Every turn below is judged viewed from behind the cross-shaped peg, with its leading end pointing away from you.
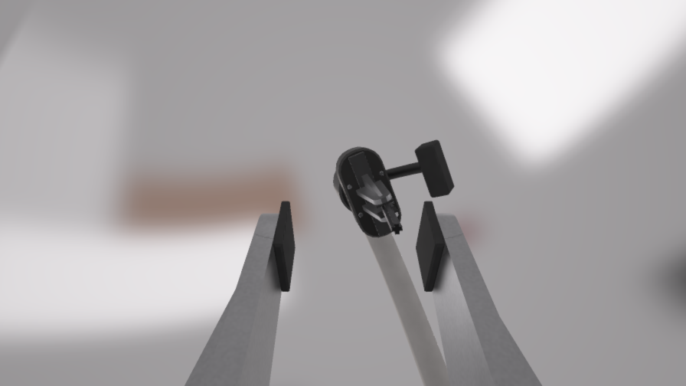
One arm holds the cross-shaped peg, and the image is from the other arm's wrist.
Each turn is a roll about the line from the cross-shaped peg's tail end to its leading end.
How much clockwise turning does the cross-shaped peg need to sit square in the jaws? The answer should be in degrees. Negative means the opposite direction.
16.0

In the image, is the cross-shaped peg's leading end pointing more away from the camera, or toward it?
toward
